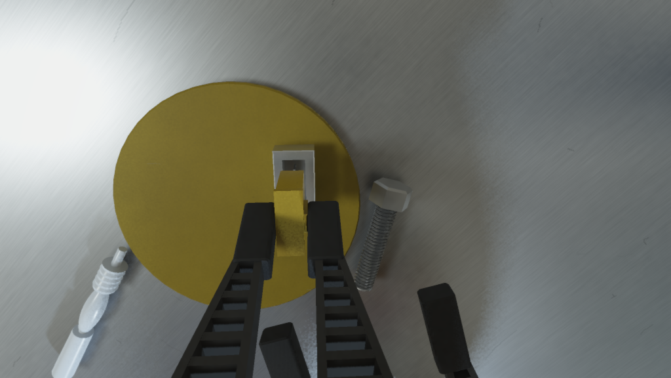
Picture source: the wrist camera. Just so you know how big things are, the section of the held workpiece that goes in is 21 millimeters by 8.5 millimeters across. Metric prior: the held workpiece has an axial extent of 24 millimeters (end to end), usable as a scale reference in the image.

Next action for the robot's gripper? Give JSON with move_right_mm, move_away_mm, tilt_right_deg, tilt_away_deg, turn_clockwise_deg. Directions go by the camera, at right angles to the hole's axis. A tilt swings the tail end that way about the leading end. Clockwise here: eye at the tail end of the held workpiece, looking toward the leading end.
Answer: {"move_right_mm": -0.1, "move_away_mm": -0.1, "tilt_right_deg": 0, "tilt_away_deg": 0, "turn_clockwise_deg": 0}
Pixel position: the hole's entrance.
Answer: (294, 185)
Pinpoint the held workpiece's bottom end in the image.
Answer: (293, 197)
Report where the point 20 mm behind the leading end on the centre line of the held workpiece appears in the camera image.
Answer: (290, 218)
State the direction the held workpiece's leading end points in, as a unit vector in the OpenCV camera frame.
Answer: [-0.05, -0.32, 0.95]
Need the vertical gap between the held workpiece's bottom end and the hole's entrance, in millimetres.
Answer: 13.0 mm
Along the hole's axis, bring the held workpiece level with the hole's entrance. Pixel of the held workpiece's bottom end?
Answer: (294, 185)
